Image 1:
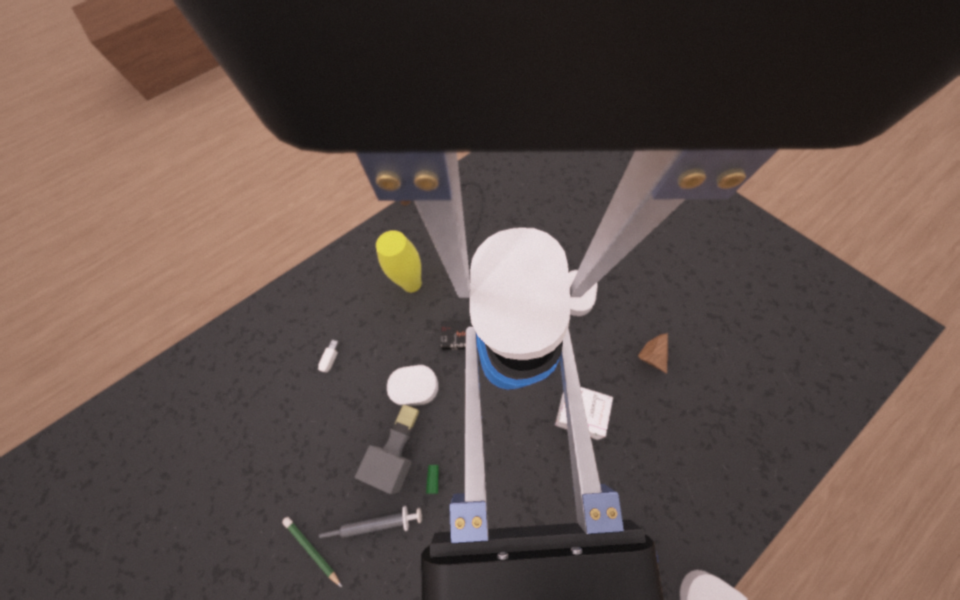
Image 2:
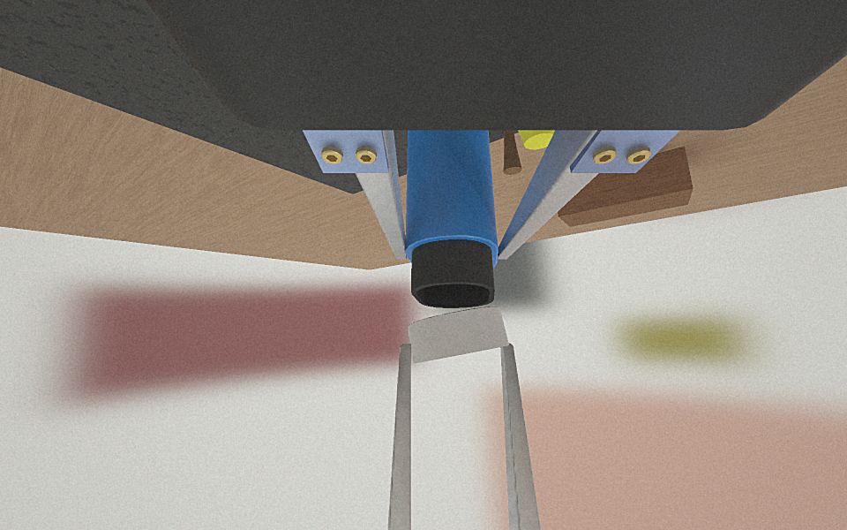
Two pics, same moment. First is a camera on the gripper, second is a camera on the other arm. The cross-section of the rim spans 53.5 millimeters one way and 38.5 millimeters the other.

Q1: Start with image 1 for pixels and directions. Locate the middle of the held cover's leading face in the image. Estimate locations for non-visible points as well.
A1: (521, 299)
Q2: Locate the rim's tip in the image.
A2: (520, 323)
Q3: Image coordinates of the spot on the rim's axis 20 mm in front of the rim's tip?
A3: (524, 315)
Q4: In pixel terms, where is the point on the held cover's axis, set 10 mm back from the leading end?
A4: (519, 292)
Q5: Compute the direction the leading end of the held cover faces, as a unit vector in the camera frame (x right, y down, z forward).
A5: [0.19, 0.31, 0.93]
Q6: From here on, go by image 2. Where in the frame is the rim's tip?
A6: (454, 297)
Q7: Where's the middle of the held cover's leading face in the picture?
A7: (451, 319)
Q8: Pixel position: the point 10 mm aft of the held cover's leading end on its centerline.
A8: (455, 339)
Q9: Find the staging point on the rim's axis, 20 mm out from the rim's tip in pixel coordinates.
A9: (455, 338)
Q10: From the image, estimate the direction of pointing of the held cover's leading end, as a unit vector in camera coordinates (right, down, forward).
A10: [-0.18, -0.94, 0.28]
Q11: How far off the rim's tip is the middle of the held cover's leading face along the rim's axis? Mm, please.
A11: 9 mm
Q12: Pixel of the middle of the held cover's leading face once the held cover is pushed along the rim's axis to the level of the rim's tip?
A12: (450, 301)
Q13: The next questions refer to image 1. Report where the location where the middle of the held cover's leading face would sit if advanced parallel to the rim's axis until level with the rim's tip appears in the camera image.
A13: (519, 303)
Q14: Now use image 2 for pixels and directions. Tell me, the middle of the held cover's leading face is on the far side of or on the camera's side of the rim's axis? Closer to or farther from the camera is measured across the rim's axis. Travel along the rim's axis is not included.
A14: far side
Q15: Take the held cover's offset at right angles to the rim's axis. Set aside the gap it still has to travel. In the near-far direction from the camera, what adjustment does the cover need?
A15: Move it nearer the camera.
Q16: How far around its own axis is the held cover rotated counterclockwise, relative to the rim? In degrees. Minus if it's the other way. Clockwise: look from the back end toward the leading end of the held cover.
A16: -14
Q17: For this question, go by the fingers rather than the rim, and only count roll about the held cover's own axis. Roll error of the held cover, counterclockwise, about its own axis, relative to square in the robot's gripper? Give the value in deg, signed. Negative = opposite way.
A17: 0
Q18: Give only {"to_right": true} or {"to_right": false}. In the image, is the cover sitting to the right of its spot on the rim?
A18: {"to_right": false}
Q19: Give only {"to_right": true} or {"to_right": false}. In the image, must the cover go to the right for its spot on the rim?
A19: {"to_right": true}
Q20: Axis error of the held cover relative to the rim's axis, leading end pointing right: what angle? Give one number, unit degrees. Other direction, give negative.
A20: -10
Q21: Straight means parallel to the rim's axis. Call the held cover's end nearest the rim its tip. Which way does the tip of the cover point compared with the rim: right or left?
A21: Left
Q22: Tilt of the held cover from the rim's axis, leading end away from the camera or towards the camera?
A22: towards
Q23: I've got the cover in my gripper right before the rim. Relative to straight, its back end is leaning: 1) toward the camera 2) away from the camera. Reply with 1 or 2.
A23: 2
